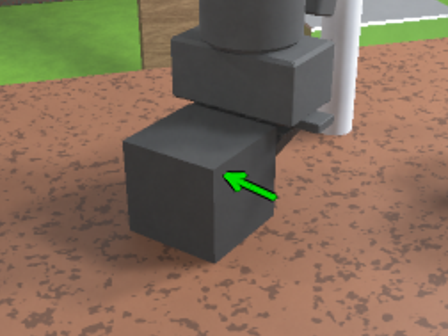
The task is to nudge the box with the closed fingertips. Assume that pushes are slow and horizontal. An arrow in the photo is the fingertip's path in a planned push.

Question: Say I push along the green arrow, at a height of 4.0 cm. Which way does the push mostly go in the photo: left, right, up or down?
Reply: left

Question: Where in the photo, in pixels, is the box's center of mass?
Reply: (201, 179)

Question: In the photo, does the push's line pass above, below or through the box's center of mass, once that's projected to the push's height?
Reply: Through it

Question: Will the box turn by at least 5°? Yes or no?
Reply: No
